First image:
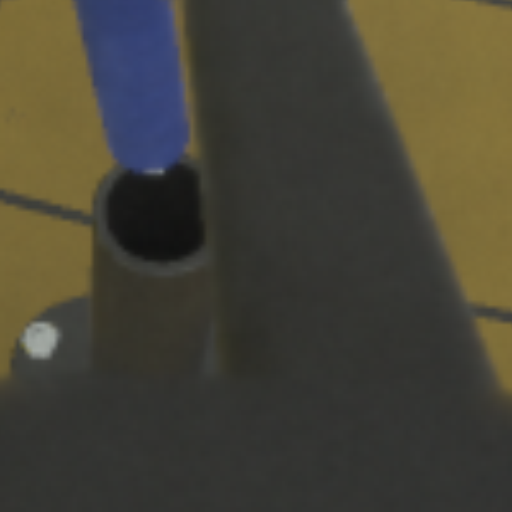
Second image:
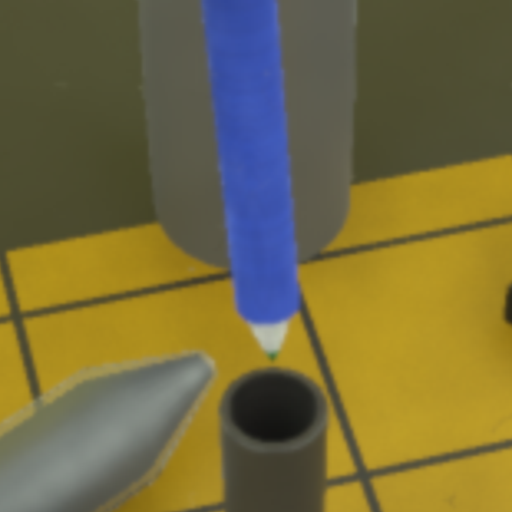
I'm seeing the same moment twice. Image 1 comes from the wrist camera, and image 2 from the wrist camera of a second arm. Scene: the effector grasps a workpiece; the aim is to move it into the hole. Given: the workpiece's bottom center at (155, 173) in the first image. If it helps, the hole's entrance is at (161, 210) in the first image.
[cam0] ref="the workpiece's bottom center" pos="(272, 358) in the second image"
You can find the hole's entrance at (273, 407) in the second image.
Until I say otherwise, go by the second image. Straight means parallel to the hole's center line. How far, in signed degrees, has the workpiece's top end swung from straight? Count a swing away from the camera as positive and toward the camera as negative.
+5.1°
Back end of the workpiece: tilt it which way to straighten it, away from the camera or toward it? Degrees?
Toward the camera, 5.1°
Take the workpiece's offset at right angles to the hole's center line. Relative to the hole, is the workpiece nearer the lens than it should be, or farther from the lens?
Farther
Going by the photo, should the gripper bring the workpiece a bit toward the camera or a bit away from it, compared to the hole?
A bit toward the camera, 1.1 mm.
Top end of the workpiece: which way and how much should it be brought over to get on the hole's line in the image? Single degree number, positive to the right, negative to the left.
3.3°
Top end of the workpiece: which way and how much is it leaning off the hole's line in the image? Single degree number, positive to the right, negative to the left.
-3.3°
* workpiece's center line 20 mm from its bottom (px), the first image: (140, 92)
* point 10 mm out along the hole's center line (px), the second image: (272, 360)
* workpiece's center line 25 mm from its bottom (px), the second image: (259, 215)
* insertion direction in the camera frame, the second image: [-0.01, 0.55, 0.84]
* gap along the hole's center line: 9.0 mm
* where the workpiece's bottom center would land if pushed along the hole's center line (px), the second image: (273, 401)
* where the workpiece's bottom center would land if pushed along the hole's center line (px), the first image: (152, 205)
